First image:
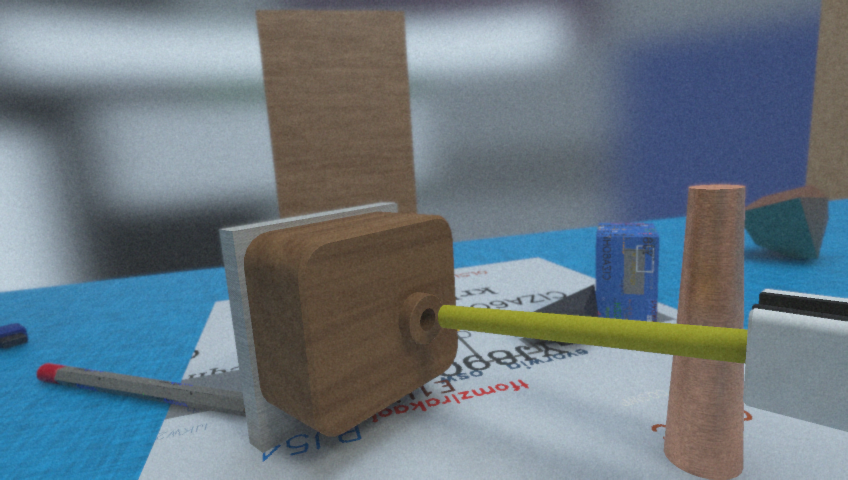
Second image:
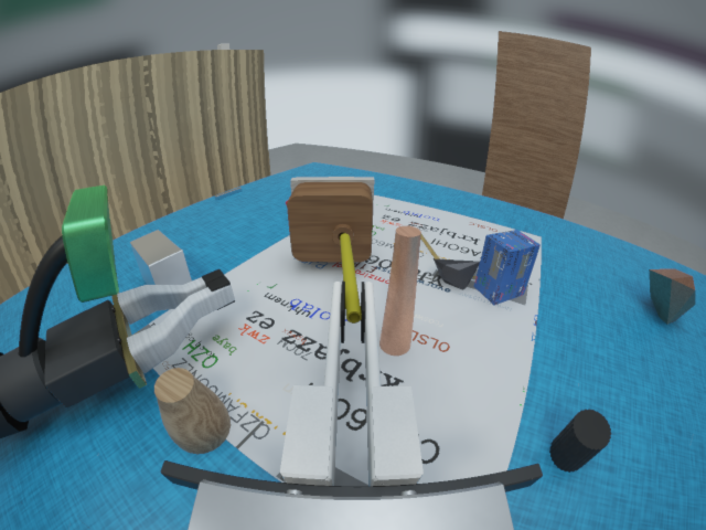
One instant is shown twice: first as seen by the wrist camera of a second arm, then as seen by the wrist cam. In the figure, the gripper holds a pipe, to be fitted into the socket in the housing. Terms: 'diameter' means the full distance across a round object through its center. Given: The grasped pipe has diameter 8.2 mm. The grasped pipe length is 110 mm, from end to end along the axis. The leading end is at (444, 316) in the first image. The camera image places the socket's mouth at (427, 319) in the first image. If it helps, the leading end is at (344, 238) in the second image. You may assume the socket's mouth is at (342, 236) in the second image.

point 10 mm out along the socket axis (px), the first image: (449, 325)
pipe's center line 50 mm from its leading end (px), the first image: (581, 330)
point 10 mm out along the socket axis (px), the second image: (342, 242)
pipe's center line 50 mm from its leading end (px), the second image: (348, 265)
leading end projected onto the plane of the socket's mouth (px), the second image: (345, 234)
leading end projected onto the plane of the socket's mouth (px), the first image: (431, 313)
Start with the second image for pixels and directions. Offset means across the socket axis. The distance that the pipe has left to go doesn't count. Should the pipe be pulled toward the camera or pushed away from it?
pushed
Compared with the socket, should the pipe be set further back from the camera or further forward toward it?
Further back
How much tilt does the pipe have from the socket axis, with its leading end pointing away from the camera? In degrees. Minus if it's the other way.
+5.3
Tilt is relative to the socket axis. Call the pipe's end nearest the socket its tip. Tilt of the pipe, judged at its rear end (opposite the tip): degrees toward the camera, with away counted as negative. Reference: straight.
5.3°
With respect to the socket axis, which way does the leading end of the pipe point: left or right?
left
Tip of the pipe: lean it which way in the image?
Right
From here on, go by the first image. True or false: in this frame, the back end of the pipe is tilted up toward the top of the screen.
True
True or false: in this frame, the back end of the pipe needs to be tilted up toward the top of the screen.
False
